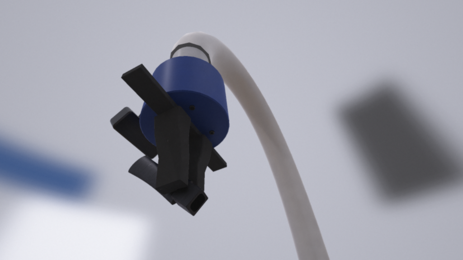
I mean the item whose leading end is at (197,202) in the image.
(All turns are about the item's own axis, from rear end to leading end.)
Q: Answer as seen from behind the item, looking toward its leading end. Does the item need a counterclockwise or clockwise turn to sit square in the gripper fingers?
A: Clockwise
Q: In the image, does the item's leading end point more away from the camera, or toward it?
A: Toward
